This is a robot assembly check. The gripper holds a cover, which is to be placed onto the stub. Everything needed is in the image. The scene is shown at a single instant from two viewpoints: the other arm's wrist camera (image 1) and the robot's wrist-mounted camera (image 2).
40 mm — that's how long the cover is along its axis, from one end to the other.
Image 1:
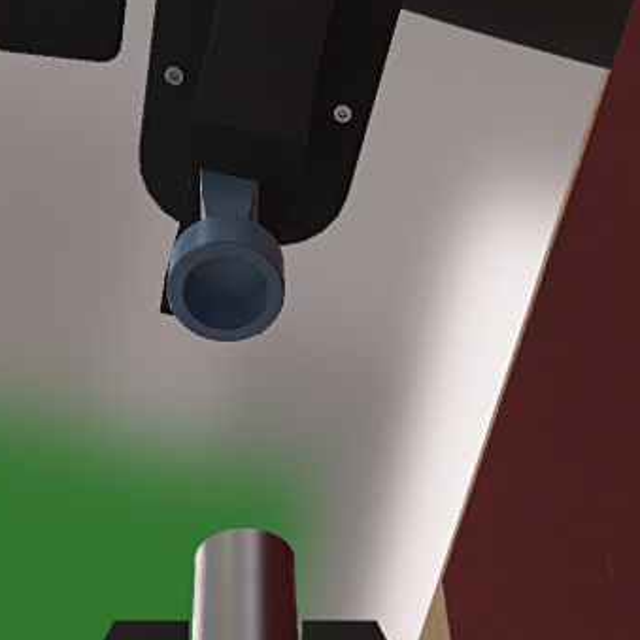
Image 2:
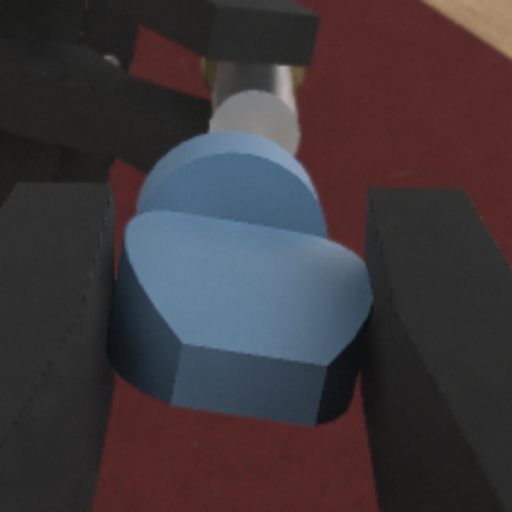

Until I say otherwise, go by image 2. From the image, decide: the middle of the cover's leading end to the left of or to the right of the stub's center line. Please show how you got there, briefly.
Leading end at (227, 219), stub at (254, 134)
Gap along the axis ≈ 54.7 mm
Pushed straight on, it lands at (233, 108)
Its miss has a component of 20.3 px to the left
Scale that way ≈ 6.77 px/mm
Offset = 20.3 / 6.77 = 3.0 mm
=> Left

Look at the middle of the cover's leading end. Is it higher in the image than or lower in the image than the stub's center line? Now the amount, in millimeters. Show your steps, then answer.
Leading end at (227, 219), stub at (254, 134)
Gap along the axis ≈ 54.7 mm
Pushed straight on, it lands at (233, 108)
Its miss has a component of 26.0 px toward the top of the picture
Scale that way ≈ 6.61 px/mm
Offset = 26.0 / 6.61 = 3.9 mm
=> Higher, 3.9 mm

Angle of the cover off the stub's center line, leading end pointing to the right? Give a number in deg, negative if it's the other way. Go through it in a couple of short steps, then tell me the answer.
Leading end at (227, 219)
30 mm back along its center line: (242, 332)
If it were straight, that would be at (221, 322)
The difference has a component of 20.4 px to the right
At about 11.59 px/mm, that's 20.4 / 11.59 = 1.8 mm
Its rear end leans asin(1.8 / 30) = 3° that way, so its leading end points to the left
=> -3

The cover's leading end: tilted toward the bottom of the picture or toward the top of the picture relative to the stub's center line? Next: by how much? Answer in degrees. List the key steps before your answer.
Leading end at (227, 219)
30 mm back along its center line: (242, 332)
If it were straight, that would be at (221, 322)
The difference has a component of 10.2 px toward the bottom of the picture
At about 11.03 px/mm, that's 10.2 / 11.03 = 0.9 mm
Its rear end leans asin(0.9 / 30) = 2° that way, so its leading end points toward the top of the picture
=> Up, 2°
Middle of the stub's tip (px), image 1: (245, 560)
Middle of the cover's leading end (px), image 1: (225, 294)
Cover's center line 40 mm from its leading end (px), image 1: (232, 181)
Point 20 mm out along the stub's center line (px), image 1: (245, 456)
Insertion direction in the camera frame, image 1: [0.00, 0.73, -0.68]
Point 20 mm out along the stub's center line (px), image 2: (254, 170)
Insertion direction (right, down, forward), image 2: [0.00, -0.16, 0.99]
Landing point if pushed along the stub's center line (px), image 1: (220, 543)

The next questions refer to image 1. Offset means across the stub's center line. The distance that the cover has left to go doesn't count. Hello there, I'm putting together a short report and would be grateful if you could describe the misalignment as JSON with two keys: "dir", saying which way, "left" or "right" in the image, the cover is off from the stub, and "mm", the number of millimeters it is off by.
{"dir": "left", "mm": 3.3}
